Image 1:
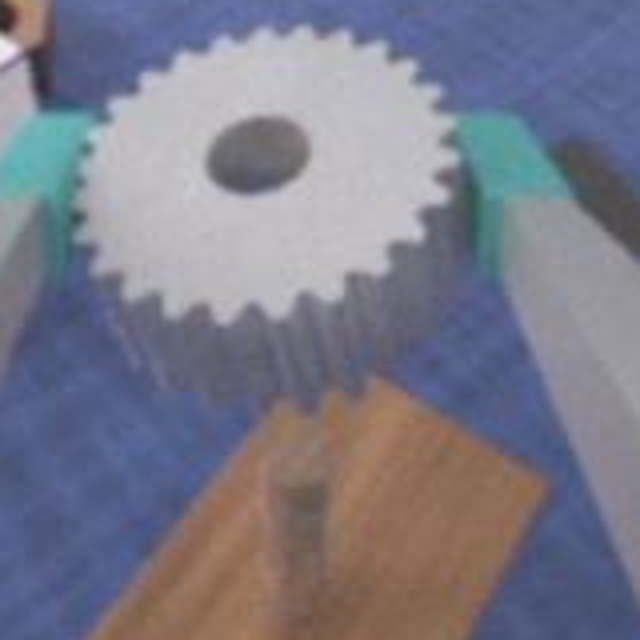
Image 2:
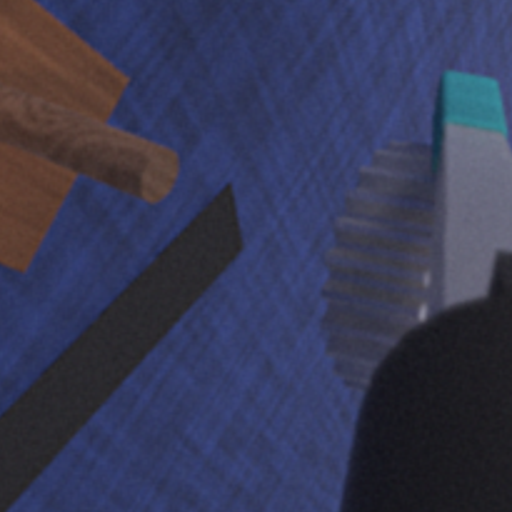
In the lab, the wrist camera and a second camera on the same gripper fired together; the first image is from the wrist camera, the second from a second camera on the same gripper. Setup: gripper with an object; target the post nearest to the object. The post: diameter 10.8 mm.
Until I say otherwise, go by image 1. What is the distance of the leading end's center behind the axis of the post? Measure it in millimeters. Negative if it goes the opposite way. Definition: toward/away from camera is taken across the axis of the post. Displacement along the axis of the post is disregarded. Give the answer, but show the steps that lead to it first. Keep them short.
Image 1: leading end at (285, 252), post at (296, 451)
Image 2: leading end at (385, 264), post at (160, 176)
Let g be the gap along the axis, d the offset away from image 1's camera, and s the offset to the right in image 1
s ≈ -1.8 mm
In image 1 it looks 21.4 mm out along the axis: 0.48 g + 0.88 d + 0.01 s = 21.4
In image 2 it looks 39.7 mm out along the axis: 0.83 g + 0.5 d + 0.25 s = 39.7
Solving: g = 50.2 mm, d = -3.0 mm
So: -3.0
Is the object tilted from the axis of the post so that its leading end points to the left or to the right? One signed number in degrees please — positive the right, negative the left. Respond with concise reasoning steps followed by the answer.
Leading end at (285, 252)
10 mm back along its center line: (269, 195)
If it were straight, that would be at (286, 194)
The difference has a component of 16.7 px to the left
At about 9.03 px/mm, that's 16.7 / 9.03 = 1.8 mm
Its rear end leans asin(1.8 / 10) = 10° that way, so its leading end points to the right
So: 10
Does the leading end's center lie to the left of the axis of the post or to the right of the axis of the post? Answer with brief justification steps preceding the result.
Leading end at (285, 252), post at (296, 451)
Gap along the axis ≈ 50.3 mm
Pushed straight on, it lands at (283, 471)
Its miss has a component of 12.4 px to the left
Scale that way ≈ 6.75 px/mm
Offset = 12.4 / 6.75 = 1.8 mm
So: left
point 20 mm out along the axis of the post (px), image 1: (298, 375)
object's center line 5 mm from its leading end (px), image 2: (411, 270)
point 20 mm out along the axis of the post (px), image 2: (247, 210)
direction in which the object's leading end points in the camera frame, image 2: [-0.91, -0.13, 0.40]
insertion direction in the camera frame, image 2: [-0.88, -0.31, 0.35]
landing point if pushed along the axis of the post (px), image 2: (150, 170)
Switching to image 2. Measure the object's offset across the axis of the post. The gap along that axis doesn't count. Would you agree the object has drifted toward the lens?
Yes
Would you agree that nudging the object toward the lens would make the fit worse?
Yes
